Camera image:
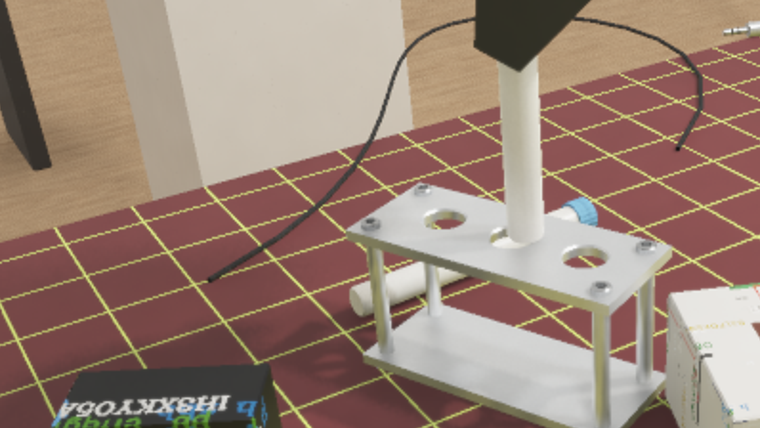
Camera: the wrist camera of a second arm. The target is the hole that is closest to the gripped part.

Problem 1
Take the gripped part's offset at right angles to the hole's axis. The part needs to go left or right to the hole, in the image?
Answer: Left
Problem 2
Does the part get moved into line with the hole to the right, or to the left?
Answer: left
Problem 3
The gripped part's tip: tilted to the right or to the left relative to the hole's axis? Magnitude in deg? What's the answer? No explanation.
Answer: 0°
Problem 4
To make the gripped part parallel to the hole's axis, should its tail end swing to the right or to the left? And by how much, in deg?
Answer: 0°
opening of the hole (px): (511, 236)
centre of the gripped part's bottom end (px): (525, 235)
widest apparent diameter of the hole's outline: 45 px
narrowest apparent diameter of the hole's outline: 21 px
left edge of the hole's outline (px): (489, 237)
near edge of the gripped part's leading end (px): (526, 243)
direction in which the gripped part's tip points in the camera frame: [0.04, 0.84, 0.54]
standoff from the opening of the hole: 0 mm
